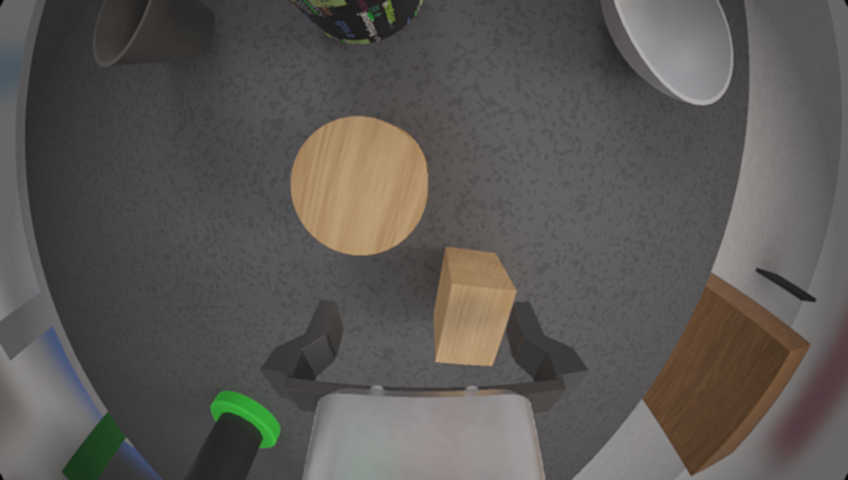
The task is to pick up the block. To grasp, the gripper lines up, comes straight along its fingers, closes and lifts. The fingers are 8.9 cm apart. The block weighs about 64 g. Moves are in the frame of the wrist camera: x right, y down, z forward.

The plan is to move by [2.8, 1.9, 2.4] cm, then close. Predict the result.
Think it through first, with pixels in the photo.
Open fingertips: [396, 337] and [539, 334]
Their height above the table: 4.8 cm
Way in: clear.
The fingers overlap it by 1.1 cm from their tips.
Width at the pads: 3.7 cm
Once gripped, the pads press on it head-on.
Weight: about 64 g
Center of mass: [468, 304]
The pads can hold that.
Answer: It's held firmly, and lifts cleanly.
